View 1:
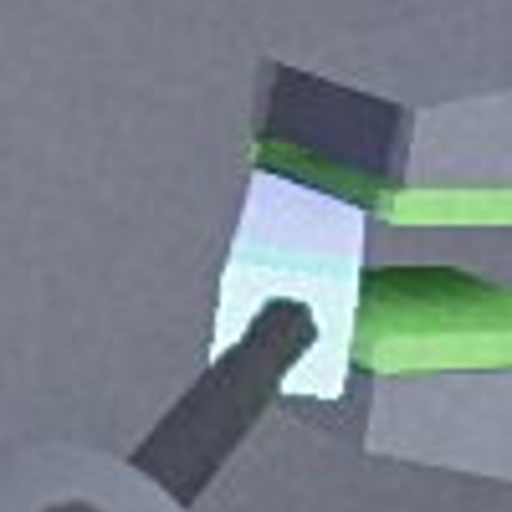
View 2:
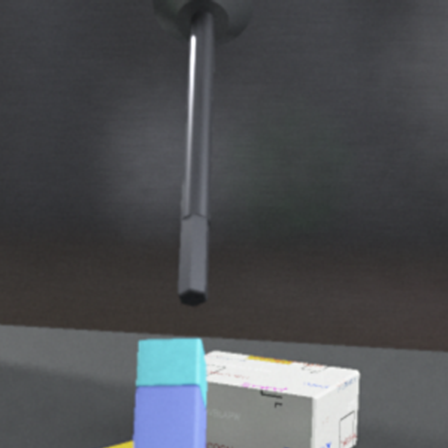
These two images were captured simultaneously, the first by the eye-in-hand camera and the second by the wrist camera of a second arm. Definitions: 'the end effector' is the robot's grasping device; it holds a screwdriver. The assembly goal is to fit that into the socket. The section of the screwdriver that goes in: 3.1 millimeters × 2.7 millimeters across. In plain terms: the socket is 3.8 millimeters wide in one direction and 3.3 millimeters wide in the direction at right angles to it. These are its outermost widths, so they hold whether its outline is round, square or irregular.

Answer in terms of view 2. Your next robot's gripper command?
Tilt the screwdriver's back end 7.8 deg to the near side, pivoting on its tip. Roll it 3.2 deg counterclockwise, as seen from its back end. Shift the screwdriver 1.7 mm left. Then guide it straight in.
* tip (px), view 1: [288, 324]
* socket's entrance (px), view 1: [283, 330]
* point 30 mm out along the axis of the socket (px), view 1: [250, 502]
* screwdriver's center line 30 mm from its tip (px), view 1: [150, 493]
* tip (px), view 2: [192, 299]
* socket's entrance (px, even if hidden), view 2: [173, 354]
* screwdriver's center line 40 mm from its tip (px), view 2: [202, 39]
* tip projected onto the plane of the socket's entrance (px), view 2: [191, 352]
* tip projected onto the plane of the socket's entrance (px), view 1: [293, 296]

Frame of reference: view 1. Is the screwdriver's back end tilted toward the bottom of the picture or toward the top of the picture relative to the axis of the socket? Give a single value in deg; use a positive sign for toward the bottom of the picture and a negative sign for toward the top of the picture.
-0.4
